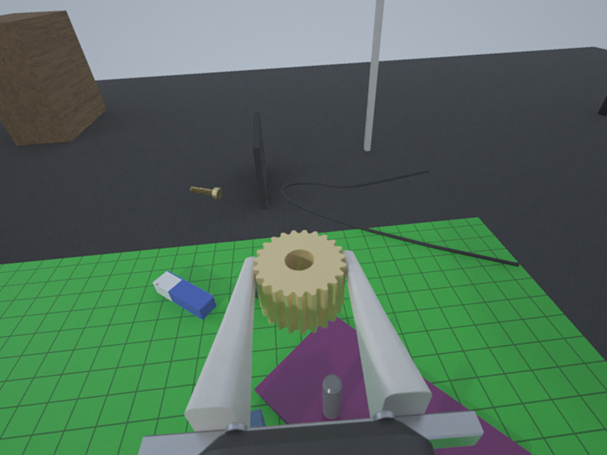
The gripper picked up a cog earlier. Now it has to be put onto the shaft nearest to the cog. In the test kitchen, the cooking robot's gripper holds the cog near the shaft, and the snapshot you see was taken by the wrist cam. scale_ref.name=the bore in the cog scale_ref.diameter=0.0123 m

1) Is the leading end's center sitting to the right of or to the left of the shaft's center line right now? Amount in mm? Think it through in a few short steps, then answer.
Leading end at (301, 297), shaft at (332, 382)
Gap along the axis ≈ 77.4 mm
Pushed straight on, it lands at (307, 380)
Its miss has a component of 25.1 px to the left
Scale that way ≈ 1.67 px/mm
Offset = 25.1 / 1.67 = 15.0 mm
Final answer: 15.0 mm left
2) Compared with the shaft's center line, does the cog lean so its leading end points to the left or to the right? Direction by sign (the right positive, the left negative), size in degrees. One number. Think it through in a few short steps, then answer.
Leading end at (301, 297)
20 mm back along its center line: (299, 266)
If it were straight, that would be at (299, 266)
The difference has a component of 0.1 px to the left
At about 2.4 px/mm, that's 0.1 / 2.4 = 0.0 mm
Its top leans asin(0.0 / 20) = 0° that way
Final answer: 0
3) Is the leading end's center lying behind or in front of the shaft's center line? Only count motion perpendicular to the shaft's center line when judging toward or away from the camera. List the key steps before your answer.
Leading end at (301, 297), shaft at (332, 382)
Gap along the axis ≈ 77.4 mm
Pushed straight on, it lands at (307, 380)
Its miss has a component of 2.4 px away from the viewer
Scale that way ≈ 1.68 px/mm
Offset = 2.4 / 1.68 = 1.4 mm
Final answer: Behind
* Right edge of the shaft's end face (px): (339, 382)
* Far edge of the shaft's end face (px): (332, 375)
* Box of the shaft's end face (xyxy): [325, 375, 339, 390]
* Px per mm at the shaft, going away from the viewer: 1.7
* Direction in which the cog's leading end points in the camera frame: [0.04, 0.79, 0.62]
